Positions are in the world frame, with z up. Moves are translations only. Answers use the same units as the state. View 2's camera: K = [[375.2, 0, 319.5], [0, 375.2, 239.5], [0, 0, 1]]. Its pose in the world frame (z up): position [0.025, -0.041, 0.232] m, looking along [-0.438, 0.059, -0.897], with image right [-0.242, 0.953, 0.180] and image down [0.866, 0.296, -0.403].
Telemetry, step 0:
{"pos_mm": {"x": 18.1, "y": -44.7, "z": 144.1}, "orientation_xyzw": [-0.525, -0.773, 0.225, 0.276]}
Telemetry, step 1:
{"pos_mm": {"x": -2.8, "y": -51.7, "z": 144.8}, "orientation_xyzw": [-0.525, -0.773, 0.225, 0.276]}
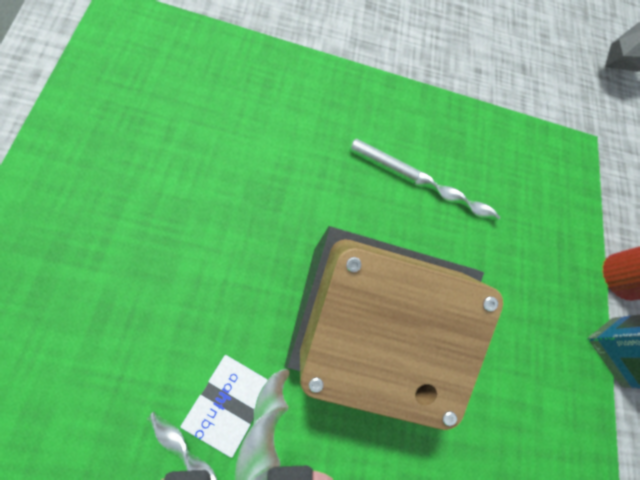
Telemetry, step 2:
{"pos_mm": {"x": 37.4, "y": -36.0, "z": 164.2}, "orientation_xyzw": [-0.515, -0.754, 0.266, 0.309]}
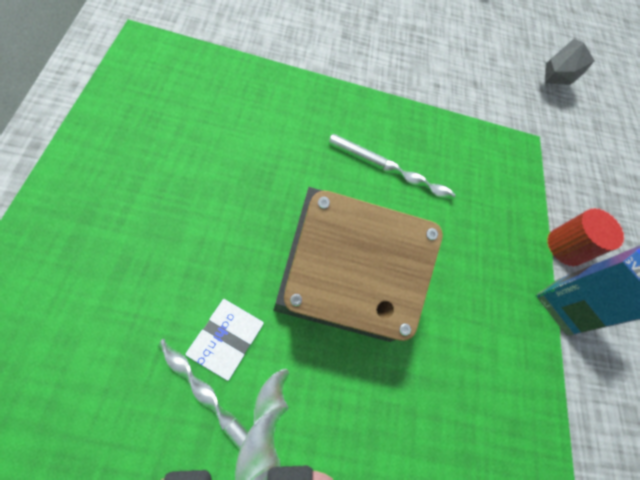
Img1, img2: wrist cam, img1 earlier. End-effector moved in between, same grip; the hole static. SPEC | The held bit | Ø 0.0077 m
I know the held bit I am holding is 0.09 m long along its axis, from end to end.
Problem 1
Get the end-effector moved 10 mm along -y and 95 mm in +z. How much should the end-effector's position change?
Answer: {"x": 0.0, "y": -10.0, "z": 95.0}
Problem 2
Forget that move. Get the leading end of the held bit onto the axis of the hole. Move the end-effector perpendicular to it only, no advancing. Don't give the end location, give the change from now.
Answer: {"x": -16.9, "y": 40.4, "z": 7.5}
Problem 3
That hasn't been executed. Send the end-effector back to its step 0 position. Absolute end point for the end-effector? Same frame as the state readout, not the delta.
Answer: {"x": 18.1, "y": -44.7, "z": 144.1}
